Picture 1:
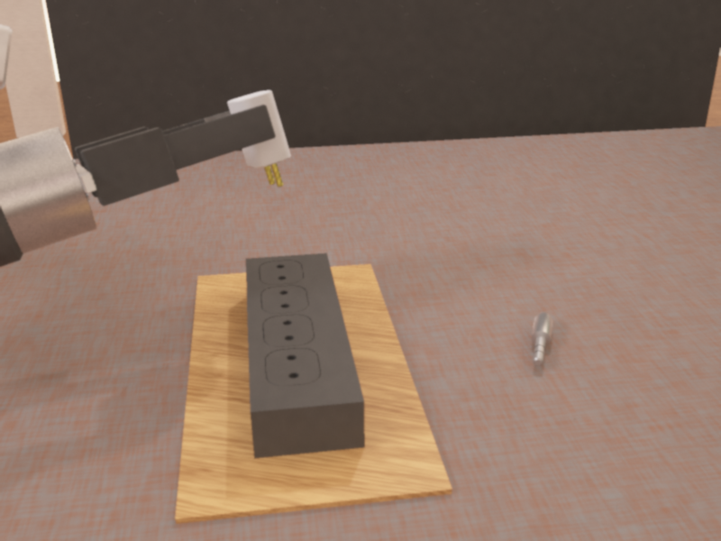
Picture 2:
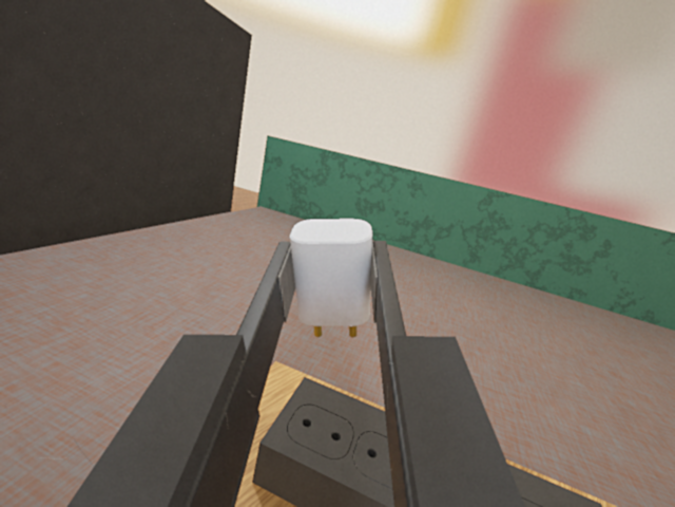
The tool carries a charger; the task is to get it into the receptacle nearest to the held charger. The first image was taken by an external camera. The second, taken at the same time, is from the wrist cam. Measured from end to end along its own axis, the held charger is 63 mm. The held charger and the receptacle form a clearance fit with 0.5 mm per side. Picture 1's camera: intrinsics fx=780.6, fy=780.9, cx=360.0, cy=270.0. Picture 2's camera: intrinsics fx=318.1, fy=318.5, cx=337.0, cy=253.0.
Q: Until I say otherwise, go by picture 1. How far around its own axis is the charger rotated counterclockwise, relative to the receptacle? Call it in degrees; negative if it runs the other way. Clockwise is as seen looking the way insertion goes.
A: 17

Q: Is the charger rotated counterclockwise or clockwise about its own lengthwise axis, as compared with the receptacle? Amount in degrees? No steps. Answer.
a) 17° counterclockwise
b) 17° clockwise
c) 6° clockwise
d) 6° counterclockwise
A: a

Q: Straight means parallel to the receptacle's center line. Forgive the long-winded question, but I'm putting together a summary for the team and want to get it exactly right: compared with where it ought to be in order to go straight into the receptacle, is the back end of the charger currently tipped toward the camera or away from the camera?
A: Away

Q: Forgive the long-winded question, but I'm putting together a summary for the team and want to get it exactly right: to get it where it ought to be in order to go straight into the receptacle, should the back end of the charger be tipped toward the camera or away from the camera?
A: Toward

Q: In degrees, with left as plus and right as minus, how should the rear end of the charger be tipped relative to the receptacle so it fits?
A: -14°

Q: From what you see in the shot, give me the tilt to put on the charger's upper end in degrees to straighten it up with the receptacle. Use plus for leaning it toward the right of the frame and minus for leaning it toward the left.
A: 14°

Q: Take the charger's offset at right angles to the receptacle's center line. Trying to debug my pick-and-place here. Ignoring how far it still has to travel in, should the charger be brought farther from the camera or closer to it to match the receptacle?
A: Closer
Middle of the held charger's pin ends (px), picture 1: [276, 185]
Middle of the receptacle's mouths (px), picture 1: [281, 272]
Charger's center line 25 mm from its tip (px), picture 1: [265, 150]
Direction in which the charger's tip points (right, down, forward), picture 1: [0.26, 0.92, 0.29]
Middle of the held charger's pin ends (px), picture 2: [335, 335]
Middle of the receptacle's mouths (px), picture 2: [321, 429]
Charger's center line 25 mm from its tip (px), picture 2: [334, 297]
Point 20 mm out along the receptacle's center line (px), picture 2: [328, 403]
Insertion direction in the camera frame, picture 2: [-0.22, 0.93, 0.31]
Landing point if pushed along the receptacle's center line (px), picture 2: [312, 424]
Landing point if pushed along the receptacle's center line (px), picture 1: [281, 268]

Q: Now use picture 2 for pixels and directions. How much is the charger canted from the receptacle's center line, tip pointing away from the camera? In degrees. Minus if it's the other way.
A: 12
